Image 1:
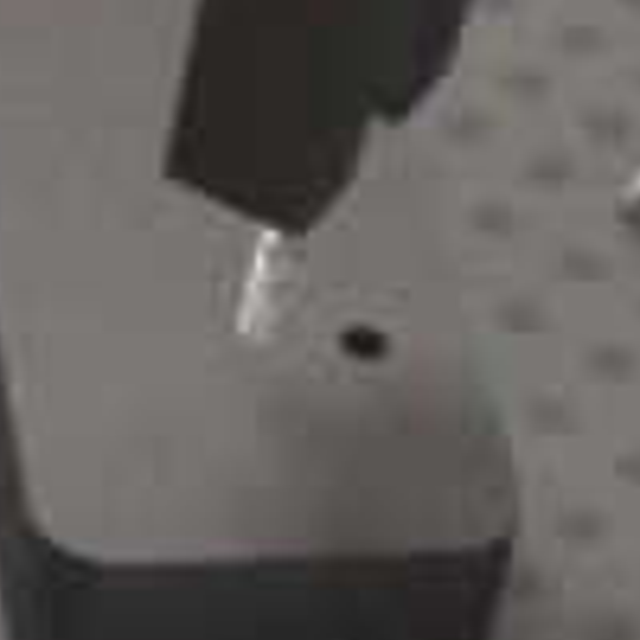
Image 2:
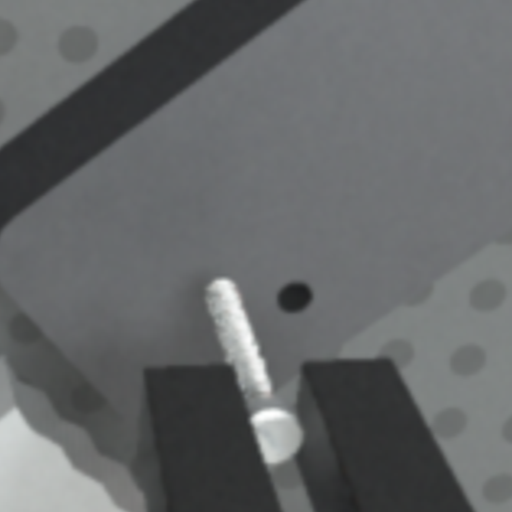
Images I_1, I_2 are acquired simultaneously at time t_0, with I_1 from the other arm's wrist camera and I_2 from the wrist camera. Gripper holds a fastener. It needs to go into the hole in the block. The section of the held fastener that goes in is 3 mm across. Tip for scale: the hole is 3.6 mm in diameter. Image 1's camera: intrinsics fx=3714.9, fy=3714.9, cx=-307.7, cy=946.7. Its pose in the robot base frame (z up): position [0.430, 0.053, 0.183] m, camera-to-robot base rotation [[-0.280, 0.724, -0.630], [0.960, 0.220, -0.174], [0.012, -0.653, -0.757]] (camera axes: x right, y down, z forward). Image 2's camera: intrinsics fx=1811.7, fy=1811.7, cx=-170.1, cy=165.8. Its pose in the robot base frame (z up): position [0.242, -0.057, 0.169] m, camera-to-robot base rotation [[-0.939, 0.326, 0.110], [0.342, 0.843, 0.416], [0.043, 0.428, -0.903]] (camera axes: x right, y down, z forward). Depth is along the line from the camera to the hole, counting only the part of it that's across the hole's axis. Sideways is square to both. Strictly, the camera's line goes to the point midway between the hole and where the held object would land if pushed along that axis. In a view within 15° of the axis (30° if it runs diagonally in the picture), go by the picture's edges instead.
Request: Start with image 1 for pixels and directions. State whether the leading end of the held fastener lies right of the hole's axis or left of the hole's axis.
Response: Left
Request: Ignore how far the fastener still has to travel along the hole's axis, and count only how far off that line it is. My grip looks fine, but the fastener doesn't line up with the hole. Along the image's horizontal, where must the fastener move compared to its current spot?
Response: To the right of it.
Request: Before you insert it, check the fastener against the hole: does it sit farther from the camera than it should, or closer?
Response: Closer
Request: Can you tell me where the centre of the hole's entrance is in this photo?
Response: (363, 343)
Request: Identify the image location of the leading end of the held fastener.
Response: (259, 328)
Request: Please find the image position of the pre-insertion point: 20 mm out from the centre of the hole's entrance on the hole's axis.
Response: (409, 106)
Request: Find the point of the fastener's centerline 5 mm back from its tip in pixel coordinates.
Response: (275, 274)
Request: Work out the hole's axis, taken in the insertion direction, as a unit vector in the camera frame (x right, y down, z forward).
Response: [-0.01, 0.65, 0.76]
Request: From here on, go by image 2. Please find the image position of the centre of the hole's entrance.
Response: (294, 297)
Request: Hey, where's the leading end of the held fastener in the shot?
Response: (220, 292)
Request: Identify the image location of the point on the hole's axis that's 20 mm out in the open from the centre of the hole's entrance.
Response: (356, 408)
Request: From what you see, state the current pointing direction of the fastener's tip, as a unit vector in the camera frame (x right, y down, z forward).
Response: [-0.01, -0.52, 0.85]
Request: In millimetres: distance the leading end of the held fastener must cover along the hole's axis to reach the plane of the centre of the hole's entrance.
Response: 5.4 mm
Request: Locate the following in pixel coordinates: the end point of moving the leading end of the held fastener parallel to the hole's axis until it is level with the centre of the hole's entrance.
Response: (207, 264)
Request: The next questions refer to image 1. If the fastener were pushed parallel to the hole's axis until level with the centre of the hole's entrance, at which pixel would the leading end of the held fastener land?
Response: (249, 389)
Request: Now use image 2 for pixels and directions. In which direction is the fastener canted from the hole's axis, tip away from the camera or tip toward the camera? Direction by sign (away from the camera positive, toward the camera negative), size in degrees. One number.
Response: -4
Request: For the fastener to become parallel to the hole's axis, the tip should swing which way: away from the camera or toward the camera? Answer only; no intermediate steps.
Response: Away
